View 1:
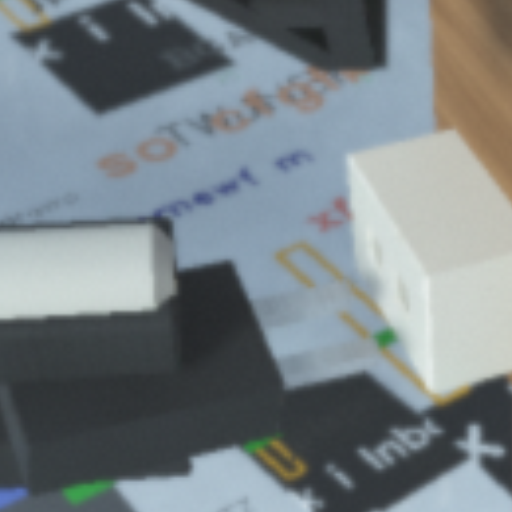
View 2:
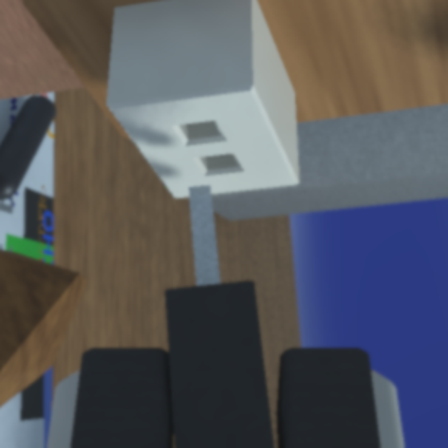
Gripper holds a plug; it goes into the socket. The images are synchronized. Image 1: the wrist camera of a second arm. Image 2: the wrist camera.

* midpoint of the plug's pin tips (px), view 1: [362, 323]
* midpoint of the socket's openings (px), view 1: [387, 272]
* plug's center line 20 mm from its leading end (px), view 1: [181, 363]
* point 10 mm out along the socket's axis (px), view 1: [299, 296]
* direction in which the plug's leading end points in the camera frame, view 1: [0.90, -0.21, 0.37]
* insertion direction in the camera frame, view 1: [0.92, -0.26, 0.29]
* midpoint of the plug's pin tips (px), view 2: [200, 204]
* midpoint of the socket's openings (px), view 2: [209, 149]
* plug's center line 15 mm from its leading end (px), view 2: [213, 338]
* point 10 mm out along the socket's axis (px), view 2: [208, 234]
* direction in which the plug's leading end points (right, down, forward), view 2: [-0.10, -0.81, 0.58]
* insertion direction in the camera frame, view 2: [0.00, -0.80, 0.60]
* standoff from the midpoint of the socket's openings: 4.5 mm
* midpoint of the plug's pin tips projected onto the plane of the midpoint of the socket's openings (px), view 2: [201, 168]
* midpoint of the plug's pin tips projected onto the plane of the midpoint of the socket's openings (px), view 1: [402, 312]
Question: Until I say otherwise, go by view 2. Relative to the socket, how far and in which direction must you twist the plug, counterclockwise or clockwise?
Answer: Twist it 15° counterclockwise.
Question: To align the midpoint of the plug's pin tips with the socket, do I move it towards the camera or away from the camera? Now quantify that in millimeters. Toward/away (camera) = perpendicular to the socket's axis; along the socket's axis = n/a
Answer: 4.8 mm towards
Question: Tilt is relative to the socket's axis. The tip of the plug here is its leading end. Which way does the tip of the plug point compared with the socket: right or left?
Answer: Left
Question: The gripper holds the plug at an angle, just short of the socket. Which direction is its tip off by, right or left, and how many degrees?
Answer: Left, 6 degrees
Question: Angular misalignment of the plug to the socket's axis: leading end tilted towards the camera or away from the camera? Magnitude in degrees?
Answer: 1° towards
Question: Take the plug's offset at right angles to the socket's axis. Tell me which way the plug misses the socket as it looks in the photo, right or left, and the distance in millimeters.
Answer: Left, 1.0 millimeters
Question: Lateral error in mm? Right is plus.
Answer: -1.0 mm
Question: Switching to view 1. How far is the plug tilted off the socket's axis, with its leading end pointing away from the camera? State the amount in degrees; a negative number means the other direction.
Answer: +5
